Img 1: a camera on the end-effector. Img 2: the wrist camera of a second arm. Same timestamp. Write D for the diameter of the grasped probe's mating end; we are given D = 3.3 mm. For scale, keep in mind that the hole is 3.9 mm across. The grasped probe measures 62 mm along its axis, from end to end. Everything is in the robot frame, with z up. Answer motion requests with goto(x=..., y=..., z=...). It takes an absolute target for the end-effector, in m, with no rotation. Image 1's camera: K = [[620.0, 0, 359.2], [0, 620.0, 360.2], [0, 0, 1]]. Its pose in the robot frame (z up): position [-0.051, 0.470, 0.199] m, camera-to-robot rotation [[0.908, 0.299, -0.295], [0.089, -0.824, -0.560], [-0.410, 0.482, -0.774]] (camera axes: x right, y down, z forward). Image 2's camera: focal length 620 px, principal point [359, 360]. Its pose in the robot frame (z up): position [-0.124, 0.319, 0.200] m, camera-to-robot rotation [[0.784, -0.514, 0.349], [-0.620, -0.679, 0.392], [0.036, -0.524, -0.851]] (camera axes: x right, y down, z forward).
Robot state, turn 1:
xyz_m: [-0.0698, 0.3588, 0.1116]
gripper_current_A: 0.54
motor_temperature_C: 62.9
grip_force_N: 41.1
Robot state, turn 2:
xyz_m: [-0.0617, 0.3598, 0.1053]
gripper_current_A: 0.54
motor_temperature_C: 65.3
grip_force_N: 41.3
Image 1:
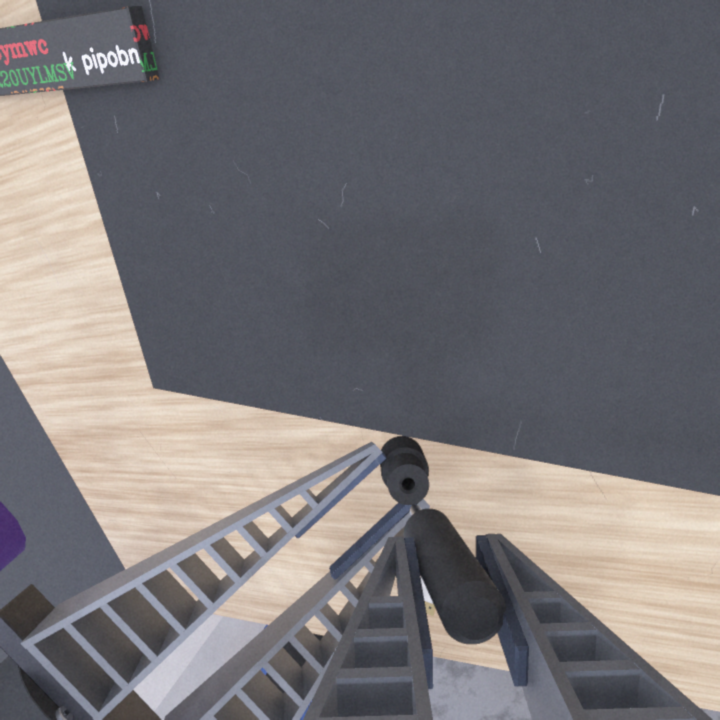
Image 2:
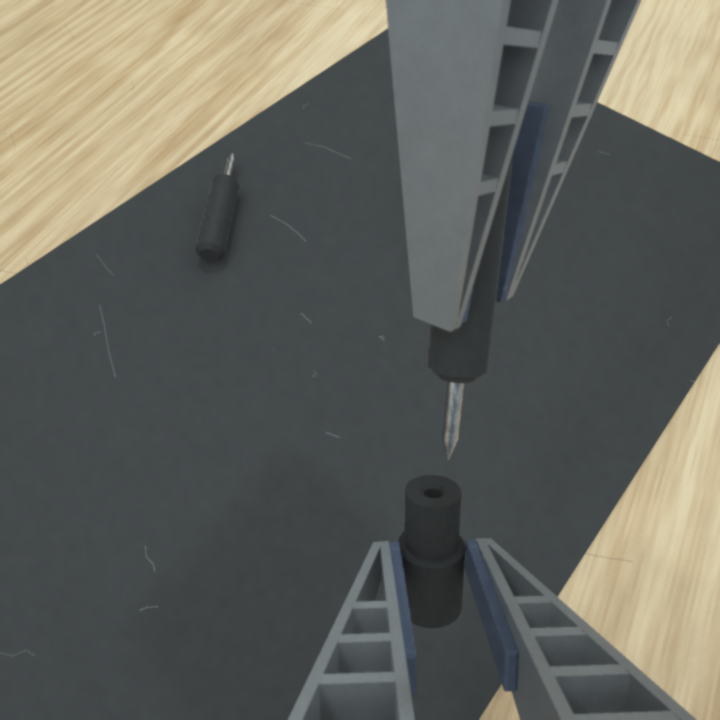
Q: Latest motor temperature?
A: 65.3 C
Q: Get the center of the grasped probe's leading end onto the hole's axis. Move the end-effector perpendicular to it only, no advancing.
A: goto(x=-0.0629, y=0.3624, z=0.1042)
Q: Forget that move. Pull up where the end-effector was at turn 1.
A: [-0.0698, 0.3588, 0.1116]
